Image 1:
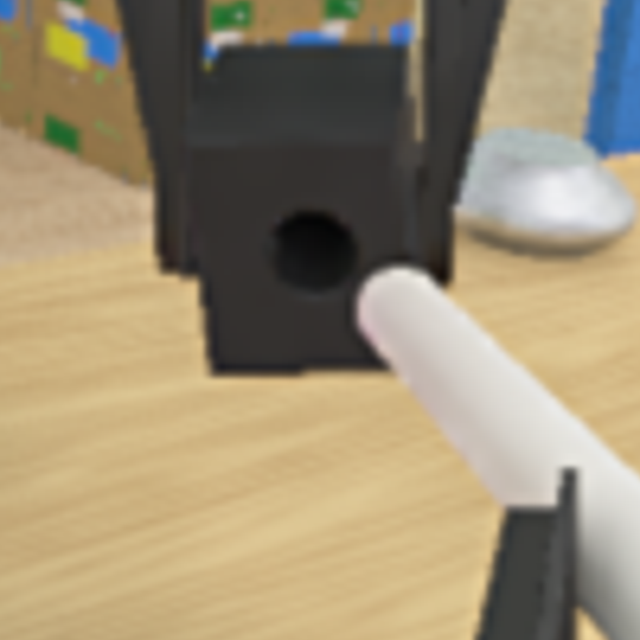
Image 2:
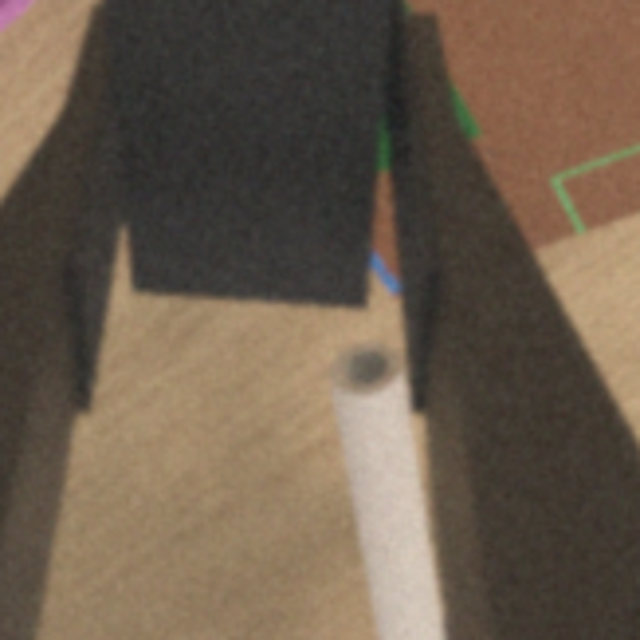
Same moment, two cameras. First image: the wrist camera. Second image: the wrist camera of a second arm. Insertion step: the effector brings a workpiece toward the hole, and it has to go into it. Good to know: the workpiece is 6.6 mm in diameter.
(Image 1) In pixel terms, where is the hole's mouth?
[313, 253]
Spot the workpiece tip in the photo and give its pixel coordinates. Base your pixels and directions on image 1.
[400, 310]
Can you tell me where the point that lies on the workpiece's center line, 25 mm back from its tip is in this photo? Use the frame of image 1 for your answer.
[449, 364]
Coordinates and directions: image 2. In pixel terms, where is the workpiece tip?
[365, 367]
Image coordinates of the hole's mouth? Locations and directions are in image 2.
[278, 207]
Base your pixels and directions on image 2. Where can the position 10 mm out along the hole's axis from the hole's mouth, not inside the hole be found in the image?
[278, 285]
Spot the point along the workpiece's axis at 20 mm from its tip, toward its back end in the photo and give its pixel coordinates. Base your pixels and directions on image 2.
[390, 517]
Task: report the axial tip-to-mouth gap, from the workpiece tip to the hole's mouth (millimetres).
19 mm
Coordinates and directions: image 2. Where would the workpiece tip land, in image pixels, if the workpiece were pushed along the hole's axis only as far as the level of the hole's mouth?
[376, 225]
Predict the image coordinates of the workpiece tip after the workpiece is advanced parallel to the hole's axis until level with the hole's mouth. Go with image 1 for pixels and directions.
[407, 238]
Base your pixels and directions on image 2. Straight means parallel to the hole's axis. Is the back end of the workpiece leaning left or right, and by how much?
Right, 10°
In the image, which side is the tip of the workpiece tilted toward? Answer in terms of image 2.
Left
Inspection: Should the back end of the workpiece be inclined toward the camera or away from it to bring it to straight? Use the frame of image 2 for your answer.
The back end should be inclined 10° away from the camera.
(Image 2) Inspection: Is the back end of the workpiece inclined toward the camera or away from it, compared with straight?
The back end is inclined 10° toward the camera.
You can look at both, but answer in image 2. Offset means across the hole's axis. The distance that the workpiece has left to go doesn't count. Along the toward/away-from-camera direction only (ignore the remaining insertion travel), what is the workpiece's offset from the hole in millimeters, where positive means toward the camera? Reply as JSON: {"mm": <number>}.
{"mm": 2}
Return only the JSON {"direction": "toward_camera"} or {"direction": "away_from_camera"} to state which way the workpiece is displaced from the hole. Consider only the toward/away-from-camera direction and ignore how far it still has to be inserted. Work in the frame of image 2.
{"direction": "toward_camera"}
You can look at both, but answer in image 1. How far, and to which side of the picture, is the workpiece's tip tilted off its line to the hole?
8° to the left
